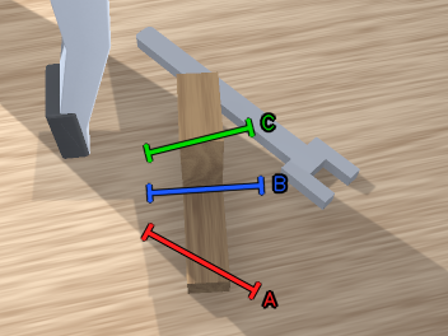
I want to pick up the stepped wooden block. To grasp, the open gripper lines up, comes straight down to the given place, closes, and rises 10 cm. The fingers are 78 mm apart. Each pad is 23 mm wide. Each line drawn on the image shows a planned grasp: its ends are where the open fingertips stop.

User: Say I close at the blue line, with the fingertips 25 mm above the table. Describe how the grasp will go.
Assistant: It's held firmly, and lifts cleanly.
